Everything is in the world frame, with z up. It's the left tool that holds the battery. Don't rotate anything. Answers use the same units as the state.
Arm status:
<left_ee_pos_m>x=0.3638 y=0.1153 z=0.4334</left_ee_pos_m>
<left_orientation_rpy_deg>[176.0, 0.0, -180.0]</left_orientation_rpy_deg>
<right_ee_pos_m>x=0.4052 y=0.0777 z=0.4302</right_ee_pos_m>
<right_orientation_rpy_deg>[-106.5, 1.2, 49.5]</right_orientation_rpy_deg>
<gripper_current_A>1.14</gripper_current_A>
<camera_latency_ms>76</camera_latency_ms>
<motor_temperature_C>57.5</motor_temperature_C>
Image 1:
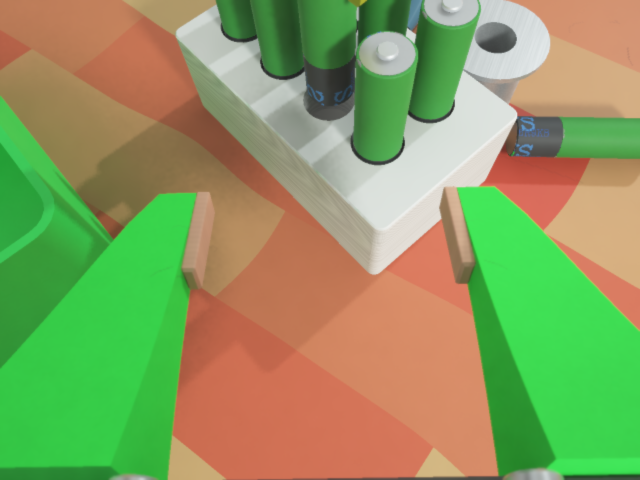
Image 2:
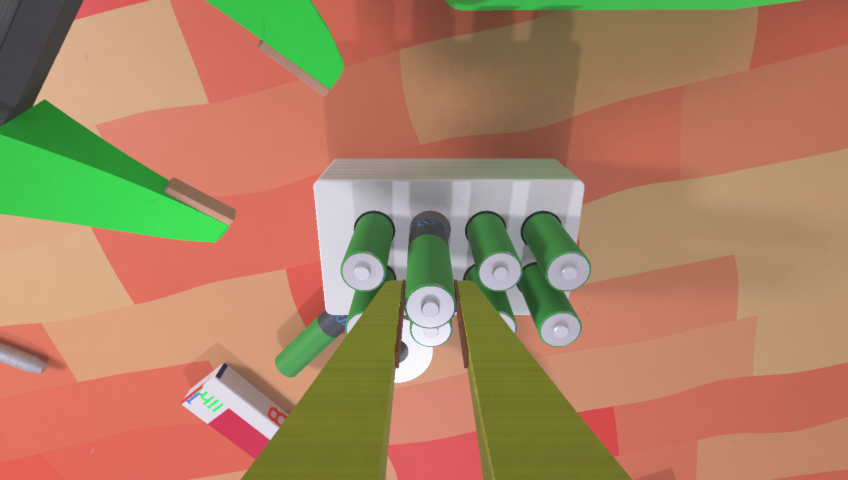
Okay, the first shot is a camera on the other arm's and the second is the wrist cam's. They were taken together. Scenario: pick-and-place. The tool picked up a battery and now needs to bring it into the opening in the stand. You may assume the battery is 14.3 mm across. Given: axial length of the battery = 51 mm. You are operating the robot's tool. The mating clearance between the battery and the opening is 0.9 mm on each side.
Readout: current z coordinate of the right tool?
0.4302

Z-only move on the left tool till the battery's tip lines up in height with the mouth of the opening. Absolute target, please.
x=0.3638 y=0.1153 z=0.4272

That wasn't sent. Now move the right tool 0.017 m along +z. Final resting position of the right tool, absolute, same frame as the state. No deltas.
x=0.4052 y=0.0777 z=0.4472
